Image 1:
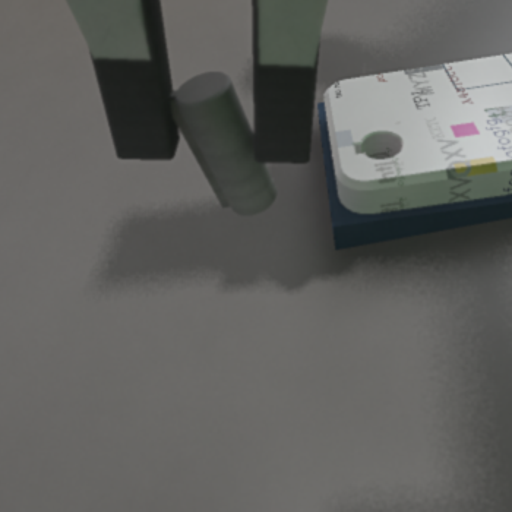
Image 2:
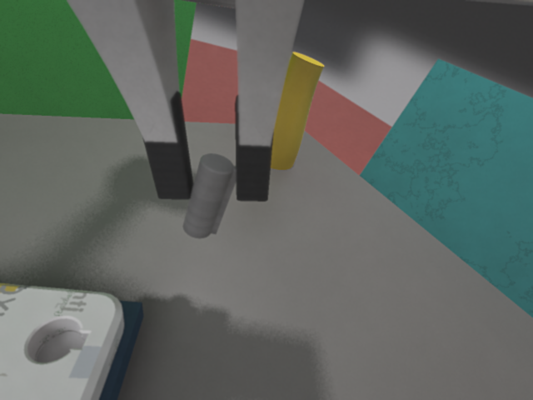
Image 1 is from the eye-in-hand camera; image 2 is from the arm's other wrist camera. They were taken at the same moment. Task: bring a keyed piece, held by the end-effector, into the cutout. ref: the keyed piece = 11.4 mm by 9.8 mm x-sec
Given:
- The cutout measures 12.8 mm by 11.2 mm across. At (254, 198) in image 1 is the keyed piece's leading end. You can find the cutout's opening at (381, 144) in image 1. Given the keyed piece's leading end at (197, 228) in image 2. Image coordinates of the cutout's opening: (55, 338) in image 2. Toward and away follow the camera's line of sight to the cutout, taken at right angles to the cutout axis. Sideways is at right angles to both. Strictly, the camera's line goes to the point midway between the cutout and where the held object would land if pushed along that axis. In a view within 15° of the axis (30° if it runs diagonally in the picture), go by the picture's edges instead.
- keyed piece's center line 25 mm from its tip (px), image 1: (207, 98)
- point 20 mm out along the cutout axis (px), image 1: (377, 81)
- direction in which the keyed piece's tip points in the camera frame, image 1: [0.24, 0.73, 0.64]
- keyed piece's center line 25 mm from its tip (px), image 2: (215, 169)
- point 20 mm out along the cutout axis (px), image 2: (35, 297)
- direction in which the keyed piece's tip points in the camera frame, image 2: [-0.36, 0.74, 0.57]
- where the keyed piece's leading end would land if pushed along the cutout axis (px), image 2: (192, 258)
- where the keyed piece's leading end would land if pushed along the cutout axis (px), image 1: (270, 249)

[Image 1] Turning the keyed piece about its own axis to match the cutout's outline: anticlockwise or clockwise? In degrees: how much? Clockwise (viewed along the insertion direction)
anticlockwise, 1 deg

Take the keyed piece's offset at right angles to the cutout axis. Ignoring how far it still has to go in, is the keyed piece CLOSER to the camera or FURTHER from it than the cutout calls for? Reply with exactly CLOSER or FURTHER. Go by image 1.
CLOSER

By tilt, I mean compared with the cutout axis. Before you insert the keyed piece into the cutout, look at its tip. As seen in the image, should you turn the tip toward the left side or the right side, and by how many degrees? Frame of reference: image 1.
The left side, 6 degrees

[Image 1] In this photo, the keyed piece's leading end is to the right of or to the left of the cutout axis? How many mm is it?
left, 31.1 mm

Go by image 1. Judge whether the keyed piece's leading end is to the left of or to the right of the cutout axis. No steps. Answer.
left

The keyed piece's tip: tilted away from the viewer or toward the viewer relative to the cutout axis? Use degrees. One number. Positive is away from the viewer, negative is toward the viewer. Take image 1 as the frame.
0

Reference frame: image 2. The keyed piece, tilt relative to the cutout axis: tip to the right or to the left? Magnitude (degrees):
left, 6 deg
